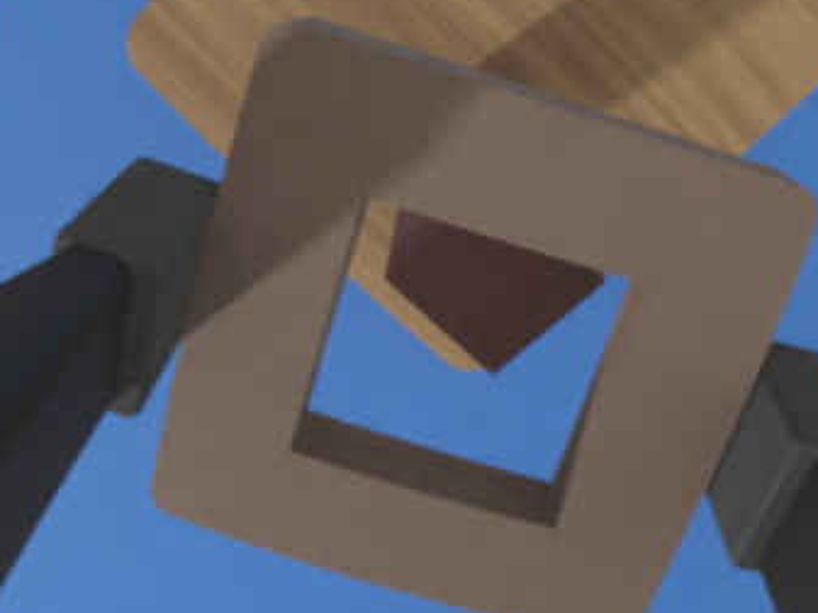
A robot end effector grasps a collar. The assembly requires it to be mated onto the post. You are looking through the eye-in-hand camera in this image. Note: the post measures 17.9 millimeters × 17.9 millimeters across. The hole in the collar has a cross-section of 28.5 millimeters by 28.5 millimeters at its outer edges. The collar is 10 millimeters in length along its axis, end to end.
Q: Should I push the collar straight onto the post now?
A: No. Swing the collar's rear end 2° to the right and 8° away from the viewer, pivoting on its leading end. Twist it 28° clockwise, as seen from its rear end. Then guide it straight on.
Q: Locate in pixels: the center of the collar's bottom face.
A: [468, 337]
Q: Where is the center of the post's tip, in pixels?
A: [495, 281]
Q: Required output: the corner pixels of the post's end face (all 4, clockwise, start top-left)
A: [384, 279], [498, 177], [606, 282], [492, 375]
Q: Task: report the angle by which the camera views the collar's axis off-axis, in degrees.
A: 22
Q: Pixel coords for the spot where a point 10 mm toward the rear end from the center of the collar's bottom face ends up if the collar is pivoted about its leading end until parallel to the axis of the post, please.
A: [468, 387]
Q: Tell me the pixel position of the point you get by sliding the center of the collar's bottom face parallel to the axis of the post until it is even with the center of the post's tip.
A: [468, 304]
